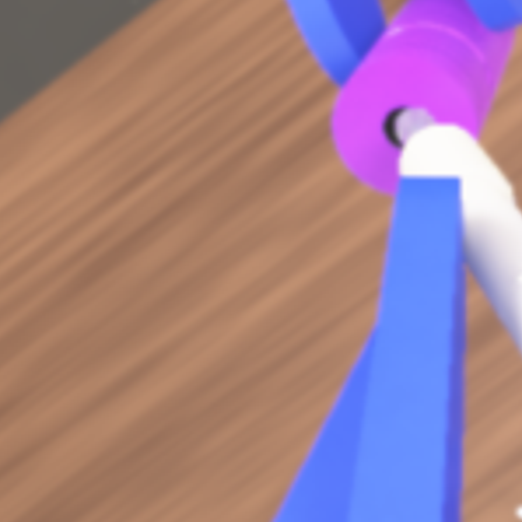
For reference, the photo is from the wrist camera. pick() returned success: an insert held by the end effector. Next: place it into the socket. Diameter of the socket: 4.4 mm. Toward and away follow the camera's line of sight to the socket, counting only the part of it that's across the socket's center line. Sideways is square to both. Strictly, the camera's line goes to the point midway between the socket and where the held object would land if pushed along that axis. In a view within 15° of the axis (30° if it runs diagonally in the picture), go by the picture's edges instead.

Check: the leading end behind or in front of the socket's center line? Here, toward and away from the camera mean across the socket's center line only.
In front

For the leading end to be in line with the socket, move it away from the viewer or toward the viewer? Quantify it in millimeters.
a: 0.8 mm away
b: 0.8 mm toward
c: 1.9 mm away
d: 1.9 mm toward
c

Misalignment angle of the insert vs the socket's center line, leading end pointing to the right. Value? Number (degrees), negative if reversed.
-17.7

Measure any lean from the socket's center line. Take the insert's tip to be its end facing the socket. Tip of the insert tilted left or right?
Left

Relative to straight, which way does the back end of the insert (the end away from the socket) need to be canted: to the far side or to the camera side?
Far side

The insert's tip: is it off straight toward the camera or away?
Away, by 10.3°.

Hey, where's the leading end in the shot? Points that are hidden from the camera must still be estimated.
(413, 125)

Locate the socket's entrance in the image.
(404, 128)

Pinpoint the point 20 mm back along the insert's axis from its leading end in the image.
(459, 189)

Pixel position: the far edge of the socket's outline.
(395, 145)

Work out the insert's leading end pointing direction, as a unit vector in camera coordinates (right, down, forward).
[-0.24, -0.30, 0.92]

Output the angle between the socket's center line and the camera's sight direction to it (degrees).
19.9

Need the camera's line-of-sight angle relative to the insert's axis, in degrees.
20.1

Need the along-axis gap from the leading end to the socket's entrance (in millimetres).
3.3

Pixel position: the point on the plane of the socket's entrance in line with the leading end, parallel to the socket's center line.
(418, 116)
